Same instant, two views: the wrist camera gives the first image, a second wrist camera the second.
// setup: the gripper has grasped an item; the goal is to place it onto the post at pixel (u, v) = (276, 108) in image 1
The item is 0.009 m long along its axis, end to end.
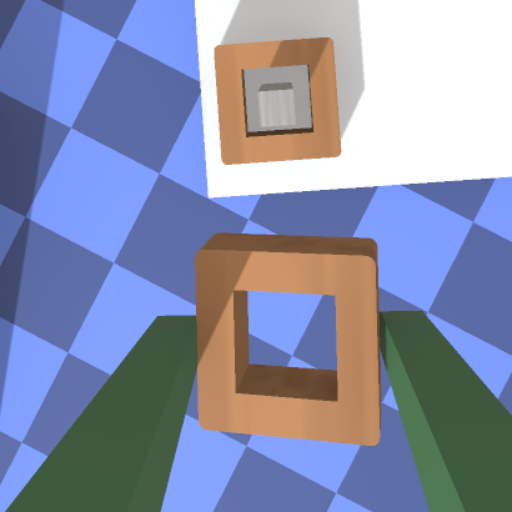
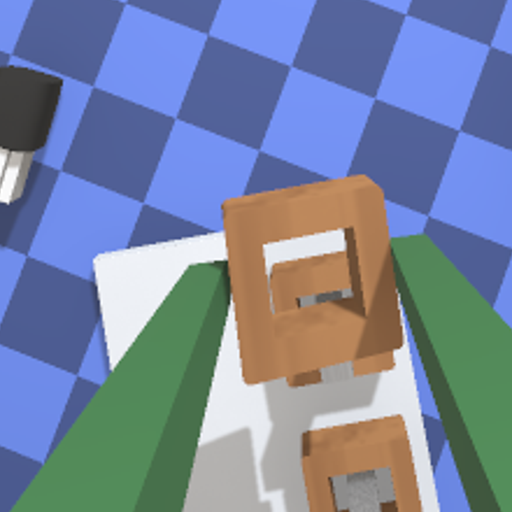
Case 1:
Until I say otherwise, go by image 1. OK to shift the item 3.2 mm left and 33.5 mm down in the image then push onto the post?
No. That move goes the wrong way. Tilt the item's tail end 10° right, pivoting on its leading end. Turn it 3° counterclockwise, as seen from its tail end. Shift the item 3.2 mm left and 33.5 mm up in the image. Then guide it straight on.

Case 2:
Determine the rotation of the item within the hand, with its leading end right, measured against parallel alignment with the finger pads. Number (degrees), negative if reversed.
+10
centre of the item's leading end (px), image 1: (294, 319)
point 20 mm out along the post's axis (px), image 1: (275, 118)
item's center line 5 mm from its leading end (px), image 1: (289, 332)
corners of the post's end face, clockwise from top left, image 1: (257, 91), (293, 89), (295, 124), (260, 127)
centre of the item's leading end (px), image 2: (305, 261)
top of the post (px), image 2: (335, 365)
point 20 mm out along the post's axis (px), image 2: (341, 426)
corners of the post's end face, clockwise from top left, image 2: (316, 351), (348, 345), (354, 378), (322, 384)
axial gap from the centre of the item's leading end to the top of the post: 24.1 mm
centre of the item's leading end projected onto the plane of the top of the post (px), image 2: (305, 218)
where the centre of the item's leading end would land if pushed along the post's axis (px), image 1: (292, 269)

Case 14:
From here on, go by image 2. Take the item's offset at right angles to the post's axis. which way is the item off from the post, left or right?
left

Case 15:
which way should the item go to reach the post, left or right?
right

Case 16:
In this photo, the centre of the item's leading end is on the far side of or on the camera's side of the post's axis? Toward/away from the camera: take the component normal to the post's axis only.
camera's side

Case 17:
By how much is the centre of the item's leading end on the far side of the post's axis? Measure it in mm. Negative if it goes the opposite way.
-33.3
